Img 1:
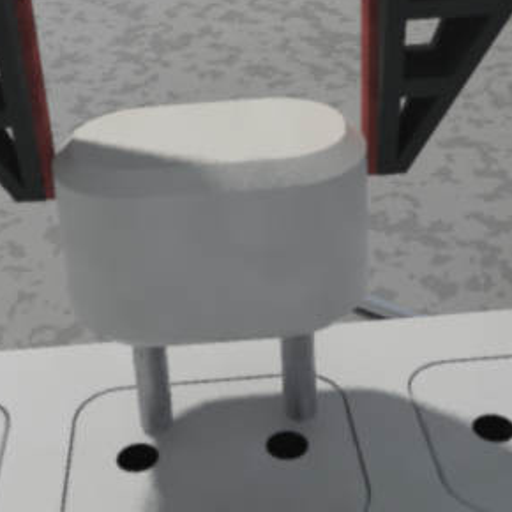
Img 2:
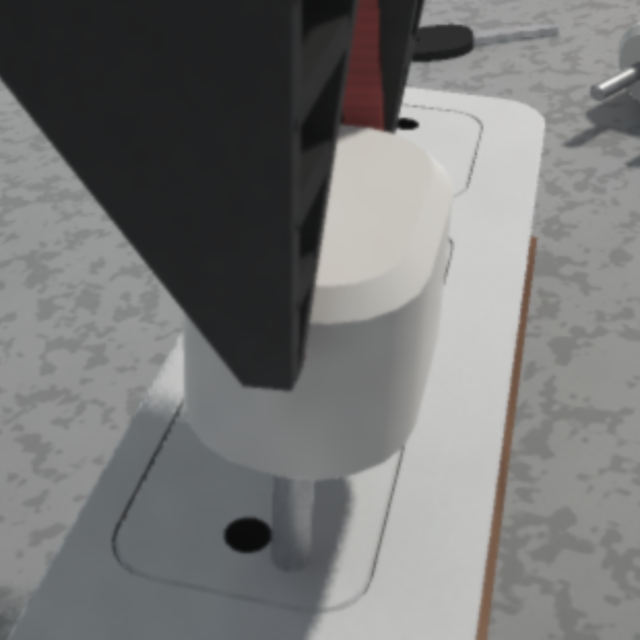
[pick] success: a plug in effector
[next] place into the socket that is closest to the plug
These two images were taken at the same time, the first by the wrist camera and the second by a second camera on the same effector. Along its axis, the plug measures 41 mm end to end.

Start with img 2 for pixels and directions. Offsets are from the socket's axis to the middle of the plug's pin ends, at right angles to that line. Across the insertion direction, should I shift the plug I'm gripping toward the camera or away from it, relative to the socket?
I should shift it away from the camera.
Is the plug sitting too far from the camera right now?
No
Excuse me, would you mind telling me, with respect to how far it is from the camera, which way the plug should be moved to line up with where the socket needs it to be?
Farther from the camera
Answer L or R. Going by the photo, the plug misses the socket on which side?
R
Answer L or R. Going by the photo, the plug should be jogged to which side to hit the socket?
L
